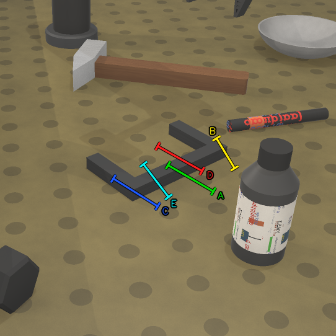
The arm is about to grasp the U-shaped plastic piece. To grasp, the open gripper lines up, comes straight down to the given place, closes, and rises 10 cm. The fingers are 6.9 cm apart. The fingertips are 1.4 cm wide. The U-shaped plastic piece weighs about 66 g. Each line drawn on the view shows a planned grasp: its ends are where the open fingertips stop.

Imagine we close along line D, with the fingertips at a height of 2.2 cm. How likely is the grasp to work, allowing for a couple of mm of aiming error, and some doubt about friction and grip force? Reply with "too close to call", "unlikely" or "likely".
unlikely
